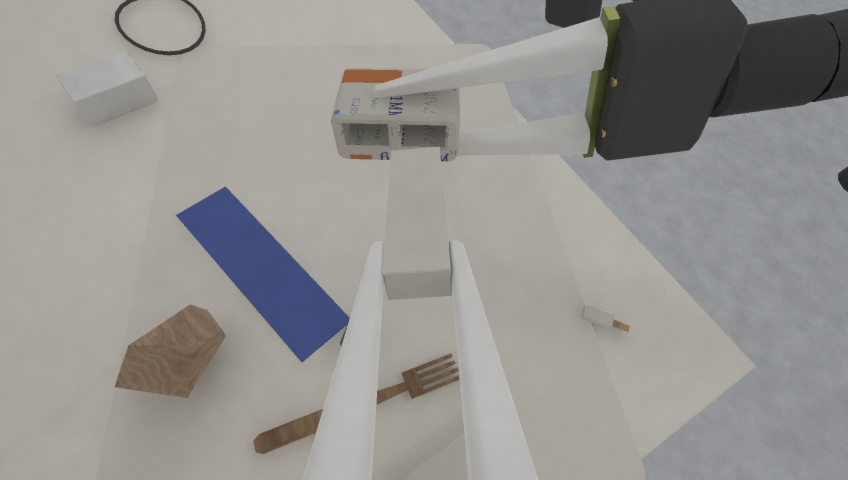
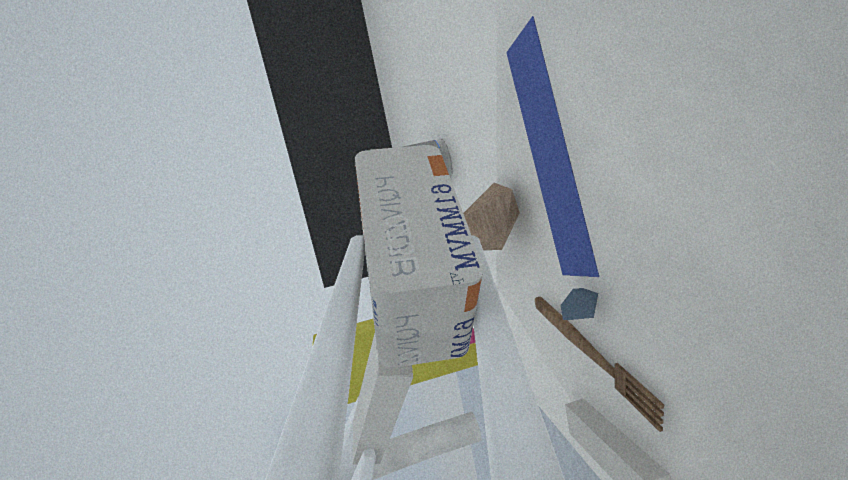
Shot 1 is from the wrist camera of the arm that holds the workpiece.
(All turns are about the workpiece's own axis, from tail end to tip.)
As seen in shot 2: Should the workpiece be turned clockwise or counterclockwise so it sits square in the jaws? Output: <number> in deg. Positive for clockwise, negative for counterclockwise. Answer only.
-4.9
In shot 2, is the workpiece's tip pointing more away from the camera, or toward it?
Toward
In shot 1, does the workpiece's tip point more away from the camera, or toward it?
Away
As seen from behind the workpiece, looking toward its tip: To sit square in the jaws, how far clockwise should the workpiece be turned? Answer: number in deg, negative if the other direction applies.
4.9
